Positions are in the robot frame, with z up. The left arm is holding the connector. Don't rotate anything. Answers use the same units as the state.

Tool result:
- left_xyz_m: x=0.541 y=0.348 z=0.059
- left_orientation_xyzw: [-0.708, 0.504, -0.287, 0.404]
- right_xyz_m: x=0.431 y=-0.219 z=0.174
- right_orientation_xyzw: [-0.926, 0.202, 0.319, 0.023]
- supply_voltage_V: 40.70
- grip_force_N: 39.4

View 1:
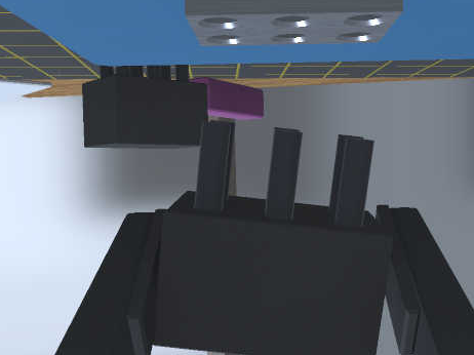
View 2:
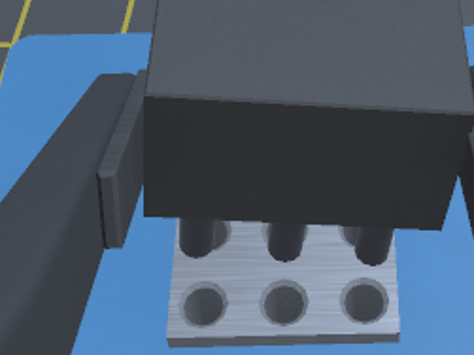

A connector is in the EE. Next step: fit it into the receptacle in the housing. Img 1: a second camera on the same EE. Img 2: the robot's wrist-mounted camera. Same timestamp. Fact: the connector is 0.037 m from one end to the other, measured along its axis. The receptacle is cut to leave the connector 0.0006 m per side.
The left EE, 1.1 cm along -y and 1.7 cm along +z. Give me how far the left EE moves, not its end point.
x=0.000 y=-0.011 z=0.017
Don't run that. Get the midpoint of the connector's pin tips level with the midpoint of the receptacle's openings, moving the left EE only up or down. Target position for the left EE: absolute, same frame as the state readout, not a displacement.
x=0.541 y=0.348 z=0.042
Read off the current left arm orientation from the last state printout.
[-0.708, 0.504, -0.287, 0.404]
